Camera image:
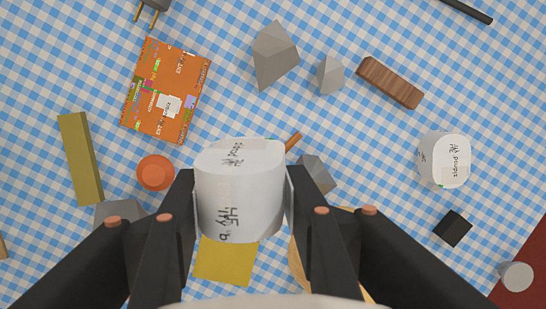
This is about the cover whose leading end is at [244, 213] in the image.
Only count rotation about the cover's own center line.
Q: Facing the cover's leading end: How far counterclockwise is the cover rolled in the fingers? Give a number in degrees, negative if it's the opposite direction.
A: +11.0
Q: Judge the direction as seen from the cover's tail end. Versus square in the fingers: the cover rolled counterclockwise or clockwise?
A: clockwise
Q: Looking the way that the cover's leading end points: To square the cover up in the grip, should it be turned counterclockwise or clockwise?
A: counterclockwise
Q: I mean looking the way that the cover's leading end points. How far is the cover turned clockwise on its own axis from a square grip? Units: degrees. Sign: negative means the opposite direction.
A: +11.0
